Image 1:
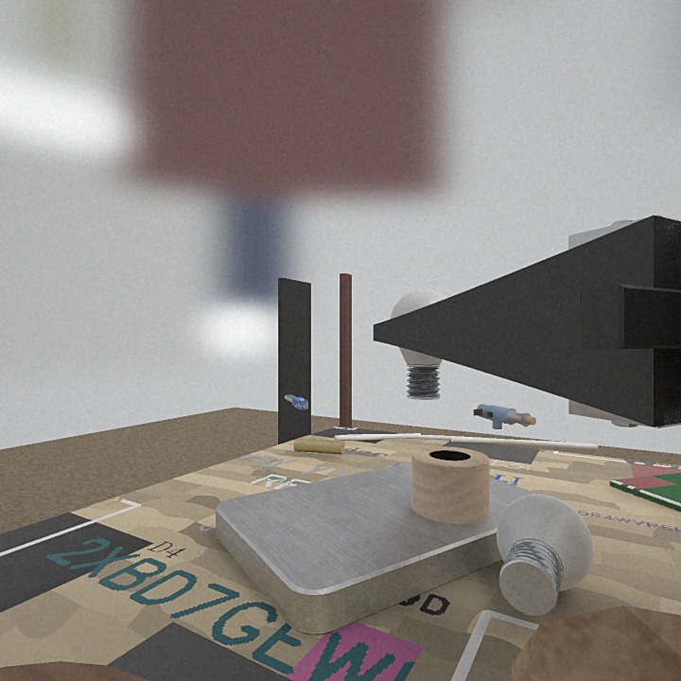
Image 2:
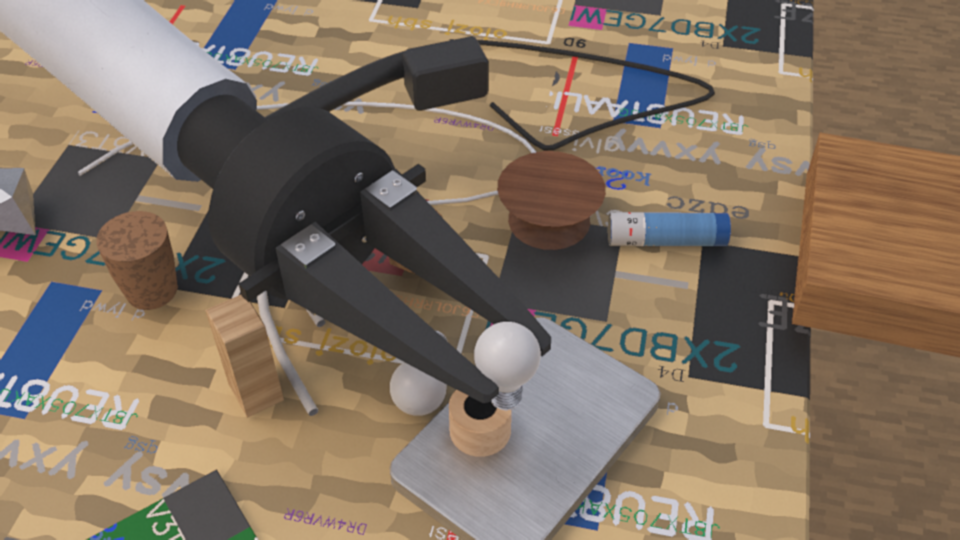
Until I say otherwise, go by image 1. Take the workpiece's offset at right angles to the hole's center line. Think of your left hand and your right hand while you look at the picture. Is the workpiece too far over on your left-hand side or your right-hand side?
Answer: It's too far over on the left-hand side.

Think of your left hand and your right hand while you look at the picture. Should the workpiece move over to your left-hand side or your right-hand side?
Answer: It should move over to the right-hand side.

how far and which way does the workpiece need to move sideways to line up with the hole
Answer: 10 mm right

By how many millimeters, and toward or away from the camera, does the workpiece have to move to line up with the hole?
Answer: 11 mm toward the camera.
